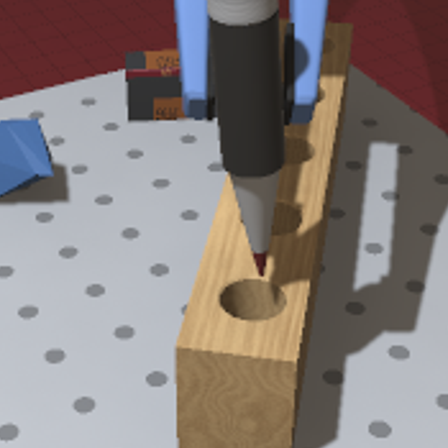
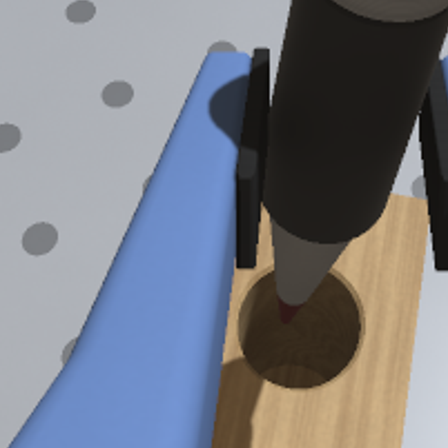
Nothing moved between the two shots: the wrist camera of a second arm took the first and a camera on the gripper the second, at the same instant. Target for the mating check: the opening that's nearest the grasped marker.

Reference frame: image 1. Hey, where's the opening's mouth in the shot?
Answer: [253, 297]
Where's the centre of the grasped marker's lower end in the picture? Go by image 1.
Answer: [261, 274]
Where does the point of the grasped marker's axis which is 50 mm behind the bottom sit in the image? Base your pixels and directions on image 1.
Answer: [251, 124]
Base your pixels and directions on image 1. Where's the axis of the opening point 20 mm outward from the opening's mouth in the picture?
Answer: [255, 241]
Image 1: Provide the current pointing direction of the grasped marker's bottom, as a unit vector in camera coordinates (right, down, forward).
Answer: [0.11, 0.79, 0.61]
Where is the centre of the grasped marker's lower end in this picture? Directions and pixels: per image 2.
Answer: [285, 318]
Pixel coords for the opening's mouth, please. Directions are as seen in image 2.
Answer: [299, 322]
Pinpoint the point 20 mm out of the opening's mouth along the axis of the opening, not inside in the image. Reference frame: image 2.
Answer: [305, 262]
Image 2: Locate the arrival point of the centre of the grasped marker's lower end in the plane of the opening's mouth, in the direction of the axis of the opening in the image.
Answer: [284, 337]
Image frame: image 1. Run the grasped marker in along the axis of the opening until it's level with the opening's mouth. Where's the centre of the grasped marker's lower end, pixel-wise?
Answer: [260, 292]
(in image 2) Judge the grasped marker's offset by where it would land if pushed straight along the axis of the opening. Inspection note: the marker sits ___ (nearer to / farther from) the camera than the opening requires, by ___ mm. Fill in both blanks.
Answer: Nearer to, 2.4 mm
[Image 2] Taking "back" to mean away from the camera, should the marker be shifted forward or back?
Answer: back
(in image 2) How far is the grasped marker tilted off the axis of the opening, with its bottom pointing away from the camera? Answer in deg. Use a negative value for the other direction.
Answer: -1
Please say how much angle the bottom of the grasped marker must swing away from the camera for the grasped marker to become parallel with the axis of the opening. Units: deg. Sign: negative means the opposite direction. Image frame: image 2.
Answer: 1
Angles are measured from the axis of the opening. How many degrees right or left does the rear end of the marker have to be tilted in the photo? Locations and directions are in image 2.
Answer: 5° left.
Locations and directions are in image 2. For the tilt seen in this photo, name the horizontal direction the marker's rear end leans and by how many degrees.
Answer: Right, 5°
